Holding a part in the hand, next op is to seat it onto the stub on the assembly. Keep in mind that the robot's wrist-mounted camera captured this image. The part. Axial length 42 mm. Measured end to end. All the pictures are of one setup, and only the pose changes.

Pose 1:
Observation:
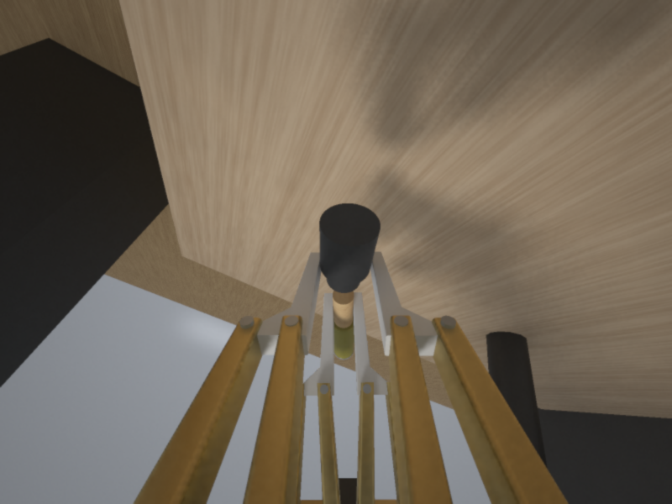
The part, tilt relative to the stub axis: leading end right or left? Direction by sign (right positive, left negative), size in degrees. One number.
-4
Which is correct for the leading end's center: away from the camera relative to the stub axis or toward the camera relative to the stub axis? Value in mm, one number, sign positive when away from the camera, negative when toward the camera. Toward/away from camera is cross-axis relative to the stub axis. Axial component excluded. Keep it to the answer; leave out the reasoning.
2
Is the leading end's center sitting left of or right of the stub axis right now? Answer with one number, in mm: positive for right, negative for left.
0
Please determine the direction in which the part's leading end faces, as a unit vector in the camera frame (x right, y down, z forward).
[-0.04, 0.64, 0.77]

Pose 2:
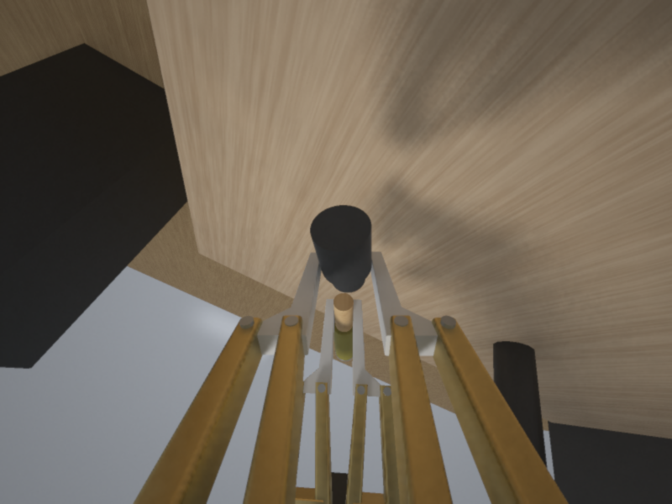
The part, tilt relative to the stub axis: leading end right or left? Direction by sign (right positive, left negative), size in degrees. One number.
5
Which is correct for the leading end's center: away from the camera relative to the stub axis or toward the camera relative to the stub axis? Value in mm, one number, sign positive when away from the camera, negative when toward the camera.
0
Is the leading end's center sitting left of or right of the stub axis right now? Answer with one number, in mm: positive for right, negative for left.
3
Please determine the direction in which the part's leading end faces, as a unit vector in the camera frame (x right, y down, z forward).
[0.12, 0.59, 0.80]

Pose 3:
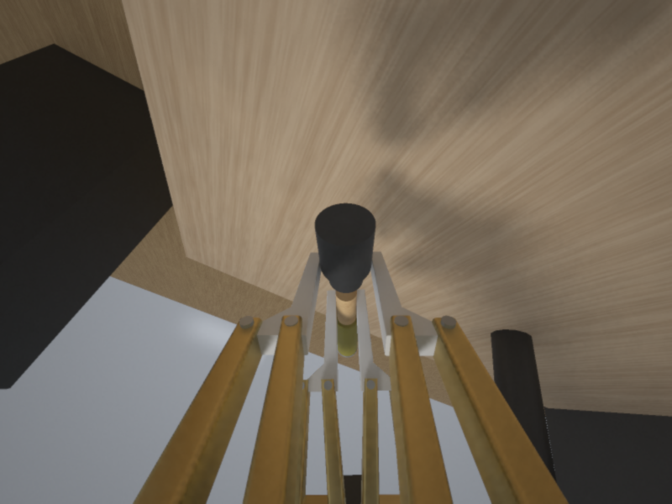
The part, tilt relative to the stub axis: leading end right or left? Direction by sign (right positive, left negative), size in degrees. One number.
0
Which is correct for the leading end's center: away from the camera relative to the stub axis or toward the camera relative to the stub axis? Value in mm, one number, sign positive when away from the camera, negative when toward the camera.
0
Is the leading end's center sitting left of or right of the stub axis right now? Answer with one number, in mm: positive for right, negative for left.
0
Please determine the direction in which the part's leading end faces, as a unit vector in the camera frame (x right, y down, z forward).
[0.04, 0.64, 0.77]

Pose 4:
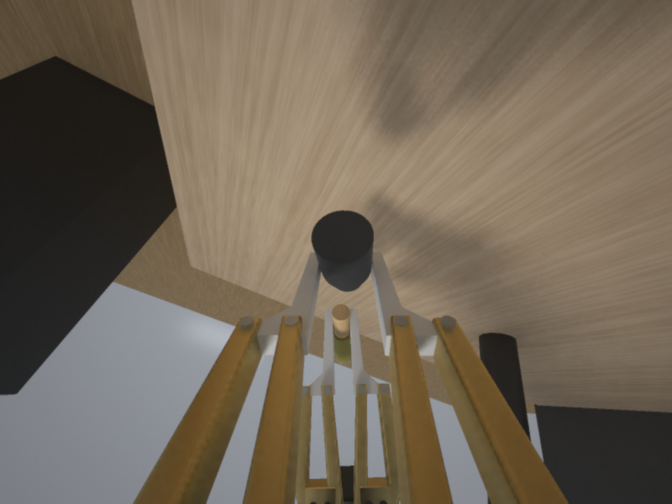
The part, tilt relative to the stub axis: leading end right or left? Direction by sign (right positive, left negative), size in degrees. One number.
3
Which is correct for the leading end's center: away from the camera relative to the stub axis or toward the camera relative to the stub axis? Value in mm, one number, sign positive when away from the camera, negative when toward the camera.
-3
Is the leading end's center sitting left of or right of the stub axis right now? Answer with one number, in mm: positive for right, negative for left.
5
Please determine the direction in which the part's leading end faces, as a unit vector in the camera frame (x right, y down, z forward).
[0.09, 0.48, 0.87]

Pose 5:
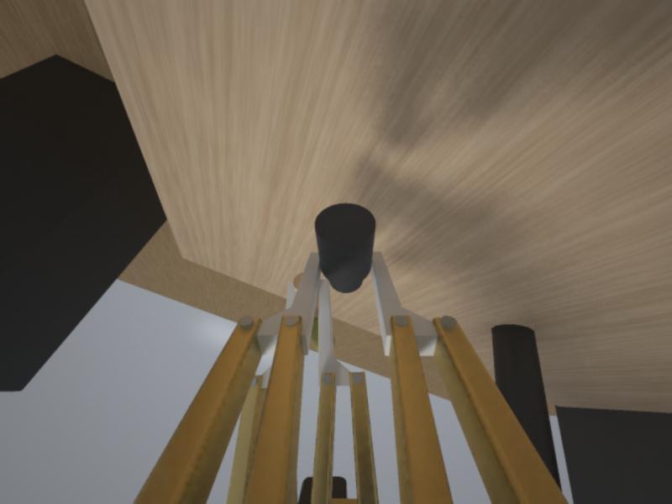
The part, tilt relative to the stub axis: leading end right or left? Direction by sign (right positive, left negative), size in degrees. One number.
-2
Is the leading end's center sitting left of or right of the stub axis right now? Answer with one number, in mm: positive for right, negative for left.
23
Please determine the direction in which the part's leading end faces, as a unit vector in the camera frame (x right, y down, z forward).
[0.04, 0.64, 0.77]

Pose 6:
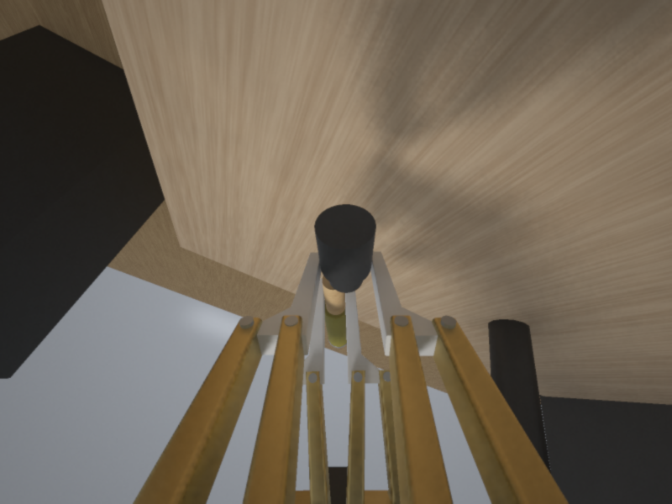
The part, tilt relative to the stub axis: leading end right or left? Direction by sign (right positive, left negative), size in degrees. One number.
0
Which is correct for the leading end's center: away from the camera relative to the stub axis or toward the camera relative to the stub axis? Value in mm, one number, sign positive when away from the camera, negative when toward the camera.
0
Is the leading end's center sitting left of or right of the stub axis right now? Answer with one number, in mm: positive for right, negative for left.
7
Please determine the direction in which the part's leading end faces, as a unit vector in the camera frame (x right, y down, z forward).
[0.04, 0.61, 0.79]

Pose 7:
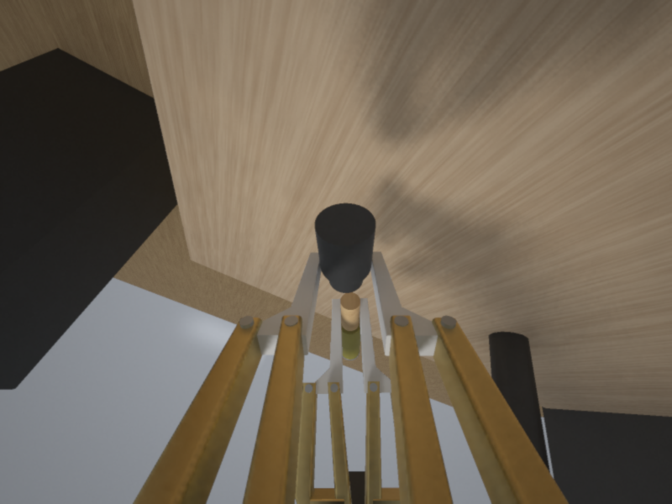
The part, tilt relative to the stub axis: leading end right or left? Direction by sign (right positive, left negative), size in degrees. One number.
0
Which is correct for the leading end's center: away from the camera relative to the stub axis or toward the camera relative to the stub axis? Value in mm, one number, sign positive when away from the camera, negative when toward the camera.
-2
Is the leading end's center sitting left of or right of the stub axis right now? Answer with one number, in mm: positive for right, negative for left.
-3
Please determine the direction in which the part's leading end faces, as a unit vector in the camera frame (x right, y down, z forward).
[0.04, 0.64, 0.77]

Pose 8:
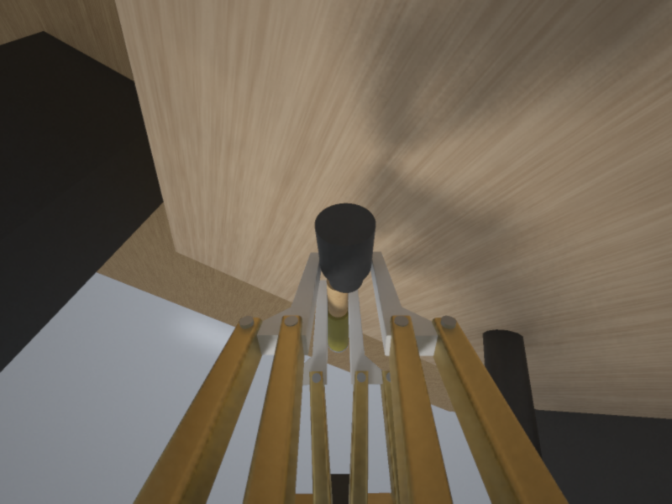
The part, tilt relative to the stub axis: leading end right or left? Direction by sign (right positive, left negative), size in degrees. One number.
2
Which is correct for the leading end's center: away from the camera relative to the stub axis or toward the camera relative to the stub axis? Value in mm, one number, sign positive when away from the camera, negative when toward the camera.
-1
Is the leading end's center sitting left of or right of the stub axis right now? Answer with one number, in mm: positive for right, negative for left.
5
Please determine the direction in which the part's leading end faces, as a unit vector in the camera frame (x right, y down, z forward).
[0.04, 0.64, 0.77]
